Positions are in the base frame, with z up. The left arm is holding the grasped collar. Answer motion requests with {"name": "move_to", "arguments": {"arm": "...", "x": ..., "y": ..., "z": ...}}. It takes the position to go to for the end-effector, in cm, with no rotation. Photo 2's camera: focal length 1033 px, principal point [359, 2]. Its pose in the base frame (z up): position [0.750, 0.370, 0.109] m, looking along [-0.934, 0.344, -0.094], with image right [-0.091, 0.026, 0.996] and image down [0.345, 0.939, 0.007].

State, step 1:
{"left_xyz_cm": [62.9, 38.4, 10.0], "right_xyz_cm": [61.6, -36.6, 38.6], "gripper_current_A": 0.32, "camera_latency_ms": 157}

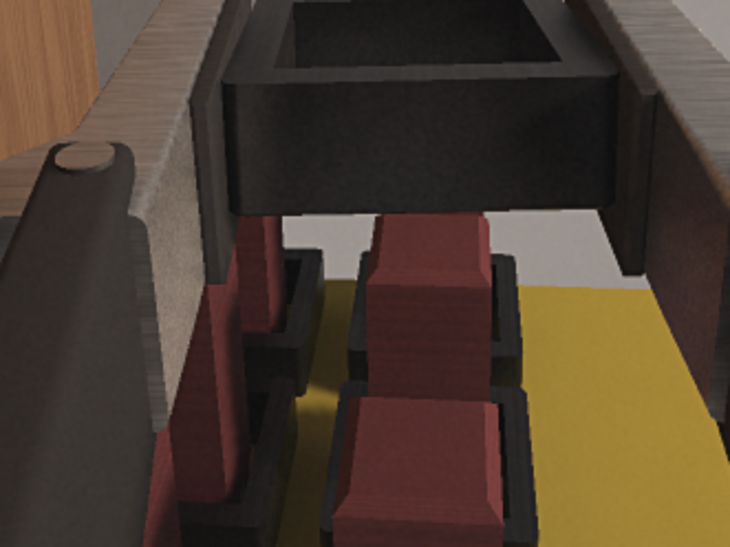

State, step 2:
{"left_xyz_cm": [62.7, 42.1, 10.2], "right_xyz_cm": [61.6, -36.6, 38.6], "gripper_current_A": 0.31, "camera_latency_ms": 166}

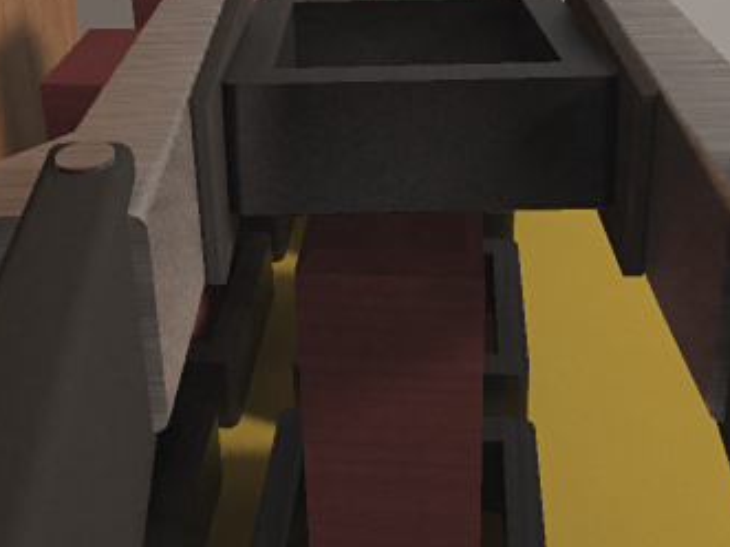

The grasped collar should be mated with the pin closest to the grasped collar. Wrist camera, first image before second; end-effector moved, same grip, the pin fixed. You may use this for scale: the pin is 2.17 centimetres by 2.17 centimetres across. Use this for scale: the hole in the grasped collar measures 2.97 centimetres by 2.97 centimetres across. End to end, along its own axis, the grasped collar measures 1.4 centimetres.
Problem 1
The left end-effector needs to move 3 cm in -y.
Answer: {"name": "move_to", "arguments": {"arm": "left", "x": 62.7, "y": 39.1, "z": 10.2}}
